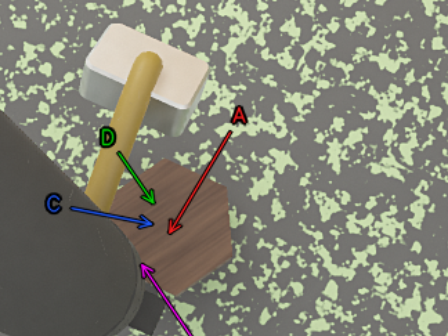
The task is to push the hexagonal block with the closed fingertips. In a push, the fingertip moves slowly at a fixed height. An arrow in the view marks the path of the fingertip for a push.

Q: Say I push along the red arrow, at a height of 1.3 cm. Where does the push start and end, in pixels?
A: From (230, 132) to (169, 232)

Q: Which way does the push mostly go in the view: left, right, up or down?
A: down

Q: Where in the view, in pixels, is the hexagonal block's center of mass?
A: (170, 229)

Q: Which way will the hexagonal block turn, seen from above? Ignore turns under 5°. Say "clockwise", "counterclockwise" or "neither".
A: neither
